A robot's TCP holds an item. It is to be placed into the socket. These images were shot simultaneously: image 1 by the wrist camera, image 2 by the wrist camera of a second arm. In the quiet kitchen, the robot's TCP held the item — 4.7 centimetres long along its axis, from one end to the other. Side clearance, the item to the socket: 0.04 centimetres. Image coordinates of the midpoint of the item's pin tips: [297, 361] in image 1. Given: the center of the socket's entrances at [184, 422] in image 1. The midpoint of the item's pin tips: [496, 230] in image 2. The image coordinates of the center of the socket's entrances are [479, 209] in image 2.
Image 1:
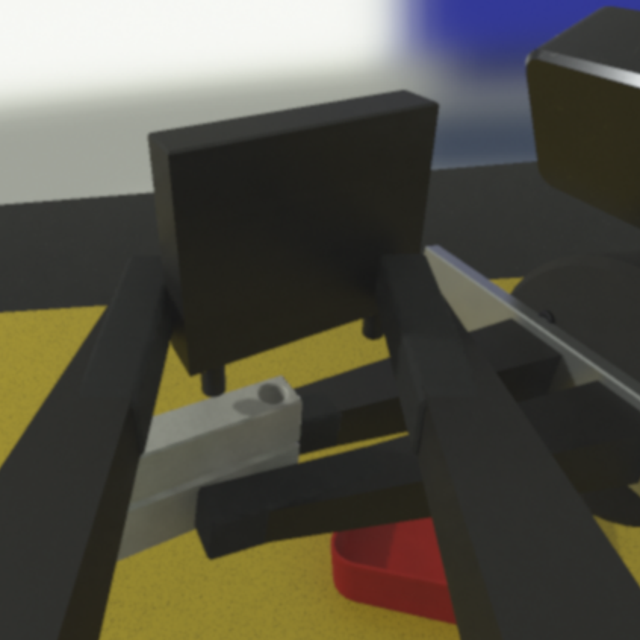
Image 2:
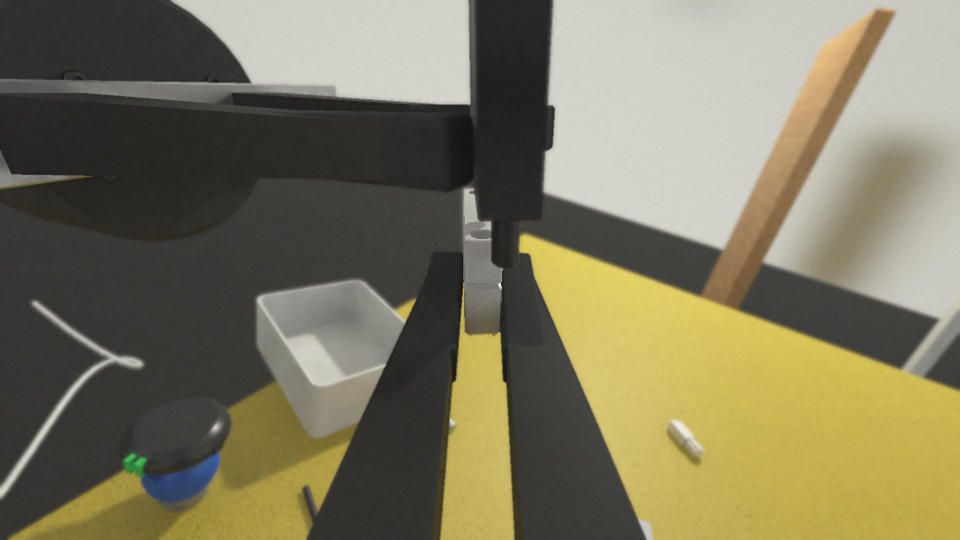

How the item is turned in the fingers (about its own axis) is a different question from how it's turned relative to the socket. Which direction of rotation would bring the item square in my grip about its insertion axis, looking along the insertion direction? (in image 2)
Clockwise
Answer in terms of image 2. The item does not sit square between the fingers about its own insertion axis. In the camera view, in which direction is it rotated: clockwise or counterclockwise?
Counterclockwise
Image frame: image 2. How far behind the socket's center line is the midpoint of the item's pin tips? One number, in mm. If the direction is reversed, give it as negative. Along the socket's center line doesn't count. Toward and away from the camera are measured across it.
-23.2
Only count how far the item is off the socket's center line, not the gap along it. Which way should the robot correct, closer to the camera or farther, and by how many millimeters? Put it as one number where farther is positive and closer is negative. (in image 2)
+23.2 mm
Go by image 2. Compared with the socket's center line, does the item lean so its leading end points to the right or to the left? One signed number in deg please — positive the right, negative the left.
1
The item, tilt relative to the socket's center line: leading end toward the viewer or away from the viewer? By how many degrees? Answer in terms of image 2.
Toward, 2 degrees
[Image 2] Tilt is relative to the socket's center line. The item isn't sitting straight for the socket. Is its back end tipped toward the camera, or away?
Away
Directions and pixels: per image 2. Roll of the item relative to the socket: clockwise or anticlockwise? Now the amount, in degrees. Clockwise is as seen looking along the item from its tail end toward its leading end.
0 degrees
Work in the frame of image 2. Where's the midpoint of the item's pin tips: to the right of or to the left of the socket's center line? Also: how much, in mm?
Right, 3.8 mm
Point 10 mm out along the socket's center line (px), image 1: [181, 376]
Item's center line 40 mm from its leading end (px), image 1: [301, 159]
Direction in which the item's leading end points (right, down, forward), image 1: [0.01, 0.86, 0.51]
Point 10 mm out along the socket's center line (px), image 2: [479, 169]
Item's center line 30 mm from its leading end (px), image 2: [497, 58]
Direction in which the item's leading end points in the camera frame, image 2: [0.00, 0.92, 0.39]
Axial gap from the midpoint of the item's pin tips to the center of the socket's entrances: 3.2 mm
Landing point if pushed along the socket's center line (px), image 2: [496, 245]
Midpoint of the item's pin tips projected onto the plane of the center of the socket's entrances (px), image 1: [297, 375]
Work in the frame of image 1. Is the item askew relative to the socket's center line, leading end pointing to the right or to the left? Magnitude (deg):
Right, 2 degrees
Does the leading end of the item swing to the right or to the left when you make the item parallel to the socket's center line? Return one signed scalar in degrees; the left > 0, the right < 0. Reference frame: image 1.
2
